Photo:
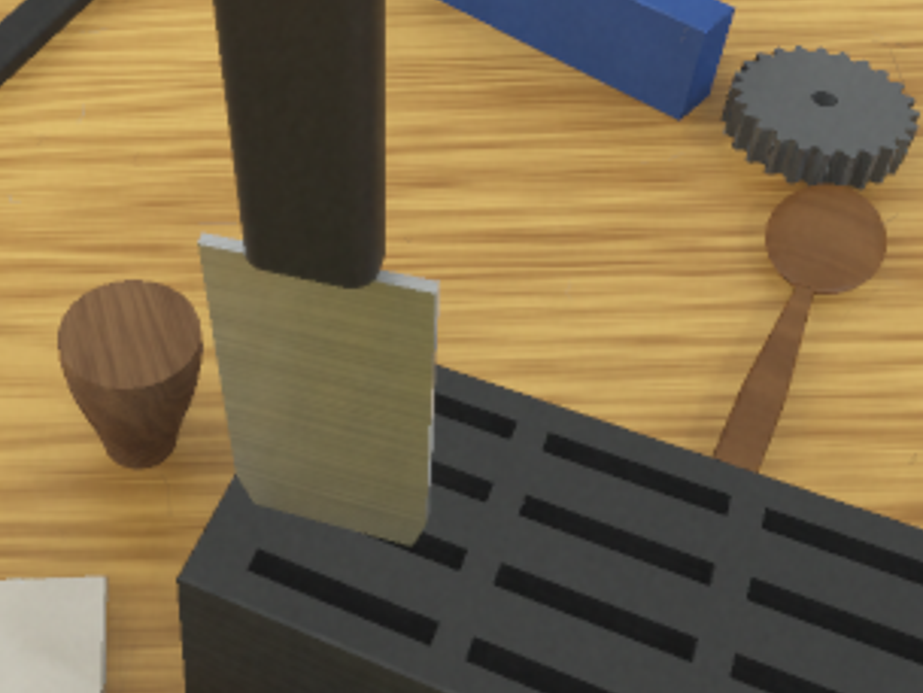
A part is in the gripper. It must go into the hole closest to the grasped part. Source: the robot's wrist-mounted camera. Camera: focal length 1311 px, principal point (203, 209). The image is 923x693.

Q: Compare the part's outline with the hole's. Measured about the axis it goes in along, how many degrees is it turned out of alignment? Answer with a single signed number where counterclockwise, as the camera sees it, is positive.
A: +6 degrees

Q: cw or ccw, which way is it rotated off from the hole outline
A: ccw

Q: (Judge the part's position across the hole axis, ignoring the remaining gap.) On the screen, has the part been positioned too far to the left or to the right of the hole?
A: It has been positioned too far to the left.

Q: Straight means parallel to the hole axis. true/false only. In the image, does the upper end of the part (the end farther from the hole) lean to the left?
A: true

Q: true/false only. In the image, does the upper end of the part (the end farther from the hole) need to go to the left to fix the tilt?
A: false

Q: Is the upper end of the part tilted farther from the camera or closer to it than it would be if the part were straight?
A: closer

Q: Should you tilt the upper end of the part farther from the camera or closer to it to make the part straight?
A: farther

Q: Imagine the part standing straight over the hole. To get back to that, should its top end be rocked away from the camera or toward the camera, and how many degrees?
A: Away from the camera, 5 degrees.
